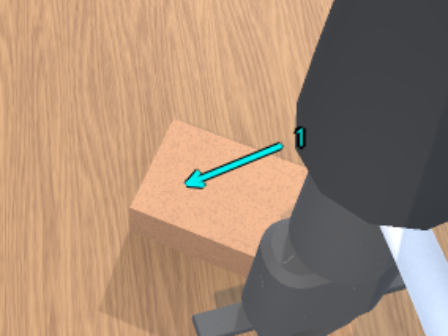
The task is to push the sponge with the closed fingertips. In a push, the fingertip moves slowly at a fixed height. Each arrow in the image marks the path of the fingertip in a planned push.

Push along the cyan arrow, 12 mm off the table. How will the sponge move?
It slides, and turns counterclockwise by about 30° (seen from above).
